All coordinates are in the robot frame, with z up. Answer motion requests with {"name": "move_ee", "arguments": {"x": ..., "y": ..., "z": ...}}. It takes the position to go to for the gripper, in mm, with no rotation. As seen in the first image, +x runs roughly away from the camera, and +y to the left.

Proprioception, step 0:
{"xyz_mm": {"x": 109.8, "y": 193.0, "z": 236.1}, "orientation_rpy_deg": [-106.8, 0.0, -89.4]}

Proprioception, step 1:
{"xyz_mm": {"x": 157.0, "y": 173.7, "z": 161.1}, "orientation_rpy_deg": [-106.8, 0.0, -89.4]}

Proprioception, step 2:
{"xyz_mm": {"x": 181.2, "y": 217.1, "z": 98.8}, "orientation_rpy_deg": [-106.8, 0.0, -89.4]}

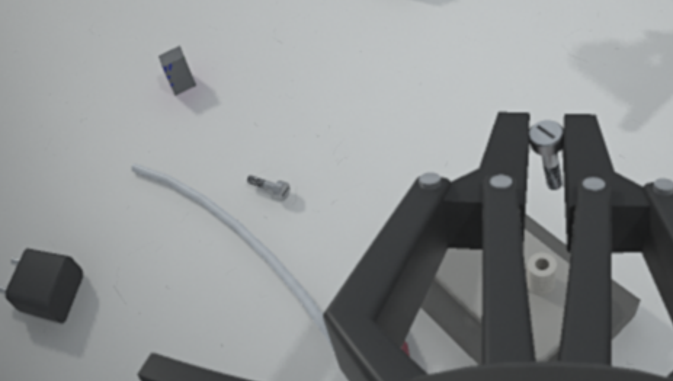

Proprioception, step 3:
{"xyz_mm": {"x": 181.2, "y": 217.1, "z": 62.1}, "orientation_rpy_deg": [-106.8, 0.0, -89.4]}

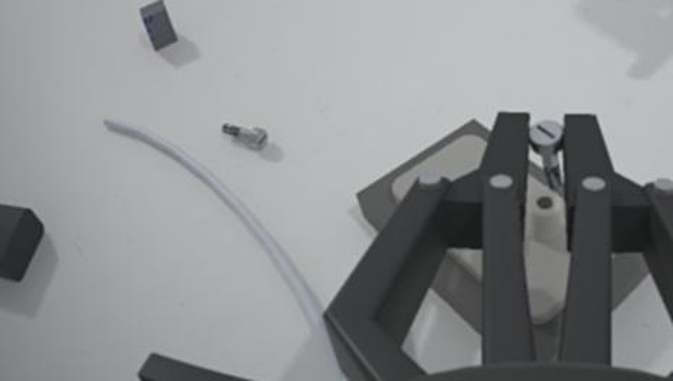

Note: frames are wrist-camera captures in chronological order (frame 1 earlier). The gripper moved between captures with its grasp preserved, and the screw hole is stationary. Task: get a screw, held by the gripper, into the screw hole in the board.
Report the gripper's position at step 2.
{"x": 181.2, "y": 217.1, "z": 98.8}
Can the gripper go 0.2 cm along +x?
{"name": "move_ee", "arguments": {"x": 183.2, "y": 217.1, "z": 62.1}}
